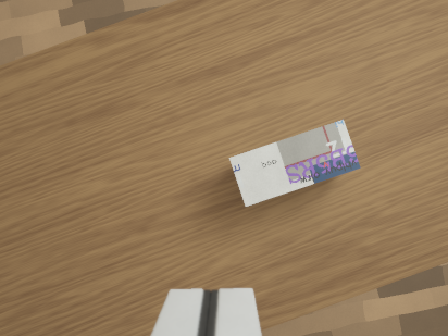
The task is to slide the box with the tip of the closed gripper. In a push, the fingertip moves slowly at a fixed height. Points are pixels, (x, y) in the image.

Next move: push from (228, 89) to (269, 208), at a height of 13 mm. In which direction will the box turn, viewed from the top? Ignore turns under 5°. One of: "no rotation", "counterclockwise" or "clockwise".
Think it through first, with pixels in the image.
In the image, it goes mostly down.
The center of mass is at (289, 167).
The push's line passes left of the center of mass.
Pushing down, left of the center of mass, turns it counterclockwise.
Answer: counterclockwise
